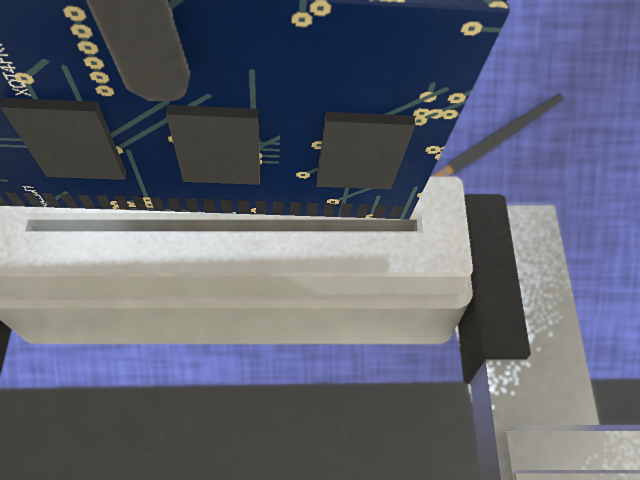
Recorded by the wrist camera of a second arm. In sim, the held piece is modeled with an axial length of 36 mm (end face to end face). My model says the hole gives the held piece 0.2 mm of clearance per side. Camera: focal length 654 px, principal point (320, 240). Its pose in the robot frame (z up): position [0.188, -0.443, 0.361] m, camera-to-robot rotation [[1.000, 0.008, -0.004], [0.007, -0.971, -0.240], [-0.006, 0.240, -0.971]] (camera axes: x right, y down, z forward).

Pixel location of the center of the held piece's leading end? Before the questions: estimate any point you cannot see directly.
(190, 206)

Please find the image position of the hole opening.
(221, 223)

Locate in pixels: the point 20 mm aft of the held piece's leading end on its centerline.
(167, 113)

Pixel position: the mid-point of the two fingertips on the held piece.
(167, 67)

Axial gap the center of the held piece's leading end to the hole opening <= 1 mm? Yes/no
No

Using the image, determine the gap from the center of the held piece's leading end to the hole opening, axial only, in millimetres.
9.7 mm

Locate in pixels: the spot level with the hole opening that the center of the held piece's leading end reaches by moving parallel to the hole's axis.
(203, 243)

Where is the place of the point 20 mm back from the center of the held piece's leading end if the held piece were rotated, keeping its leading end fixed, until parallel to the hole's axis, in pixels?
(153, 97)

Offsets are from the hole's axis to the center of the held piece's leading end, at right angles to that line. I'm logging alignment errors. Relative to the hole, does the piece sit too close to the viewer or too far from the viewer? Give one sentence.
It sits too close to the viewer.

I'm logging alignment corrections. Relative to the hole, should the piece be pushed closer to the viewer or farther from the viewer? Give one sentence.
It should be pushed farther from the viewer.

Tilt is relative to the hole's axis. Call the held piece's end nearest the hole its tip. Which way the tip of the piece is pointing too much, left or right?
It points too much to the left.

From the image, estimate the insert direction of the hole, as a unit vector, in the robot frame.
[0.00, -0.66, -0.75]

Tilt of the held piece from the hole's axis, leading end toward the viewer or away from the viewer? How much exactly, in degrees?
Away, 6 degrees

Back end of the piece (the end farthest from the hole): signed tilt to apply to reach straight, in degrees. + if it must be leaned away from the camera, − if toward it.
6°

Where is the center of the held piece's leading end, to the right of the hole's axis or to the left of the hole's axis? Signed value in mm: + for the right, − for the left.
-3.1

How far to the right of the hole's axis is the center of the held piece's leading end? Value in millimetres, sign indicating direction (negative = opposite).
-3.1

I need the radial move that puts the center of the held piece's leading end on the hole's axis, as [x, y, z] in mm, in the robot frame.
[2.1, 2.4, -2.1]

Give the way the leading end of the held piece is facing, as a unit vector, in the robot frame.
[-0.07, -0.59, -0.80]

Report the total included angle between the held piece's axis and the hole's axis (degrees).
7 degrees
